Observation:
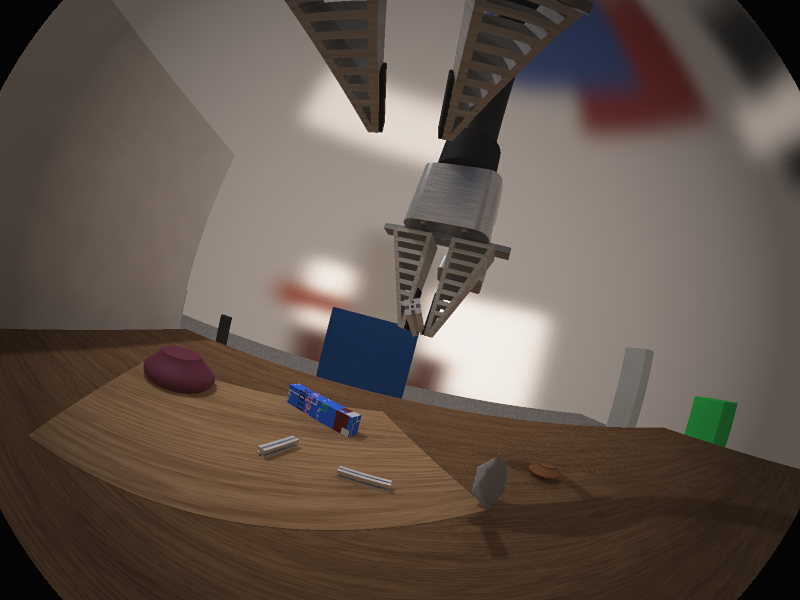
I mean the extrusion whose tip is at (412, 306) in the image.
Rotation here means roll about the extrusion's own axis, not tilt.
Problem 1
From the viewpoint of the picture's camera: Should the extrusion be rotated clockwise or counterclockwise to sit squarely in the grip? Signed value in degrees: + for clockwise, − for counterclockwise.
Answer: 28
